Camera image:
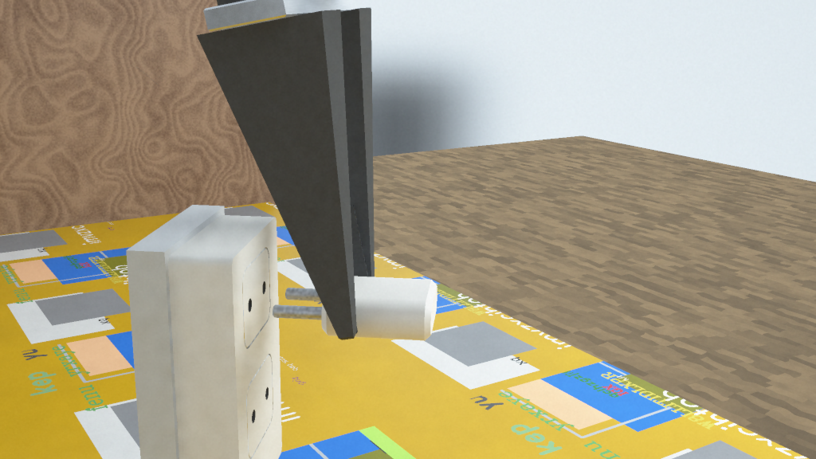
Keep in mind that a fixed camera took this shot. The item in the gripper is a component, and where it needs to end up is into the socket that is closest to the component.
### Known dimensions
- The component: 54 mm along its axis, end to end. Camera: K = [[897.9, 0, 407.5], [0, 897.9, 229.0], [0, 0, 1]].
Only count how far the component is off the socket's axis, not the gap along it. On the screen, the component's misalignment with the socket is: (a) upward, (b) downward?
(b) downward
